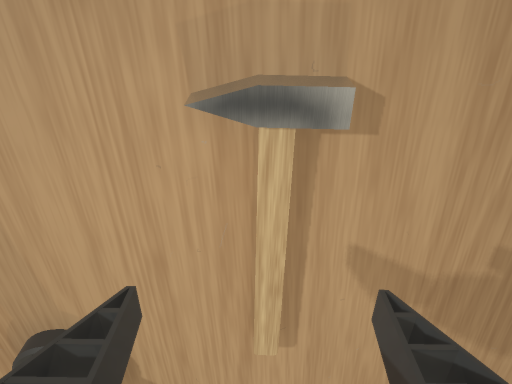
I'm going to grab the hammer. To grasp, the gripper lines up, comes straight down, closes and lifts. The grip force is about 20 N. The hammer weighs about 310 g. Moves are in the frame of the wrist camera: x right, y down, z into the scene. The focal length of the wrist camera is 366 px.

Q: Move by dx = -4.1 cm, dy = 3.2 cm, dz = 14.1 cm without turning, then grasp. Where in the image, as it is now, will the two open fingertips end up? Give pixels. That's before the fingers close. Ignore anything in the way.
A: [143, 288] and [261, 290]

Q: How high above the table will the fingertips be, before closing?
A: 0.6 cm

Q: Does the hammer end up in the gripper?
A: No
